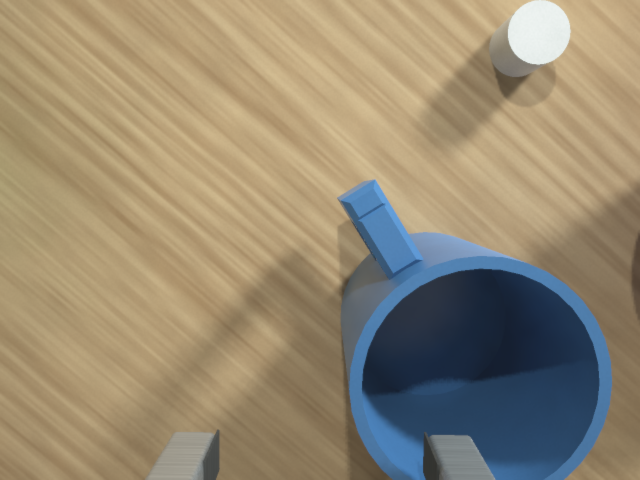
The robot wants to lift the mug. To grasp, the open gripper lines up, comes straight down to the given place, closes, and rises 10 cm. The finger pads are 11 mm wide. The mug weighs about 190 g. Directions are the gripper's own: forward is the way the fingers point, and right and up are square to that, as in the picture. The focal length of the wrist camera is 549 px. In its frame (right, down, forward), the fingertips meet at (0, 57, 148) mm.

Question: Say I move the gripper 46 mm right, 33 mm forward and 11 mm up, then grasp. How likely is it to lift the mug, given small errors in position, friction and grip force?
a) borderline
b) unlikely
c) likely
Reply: b
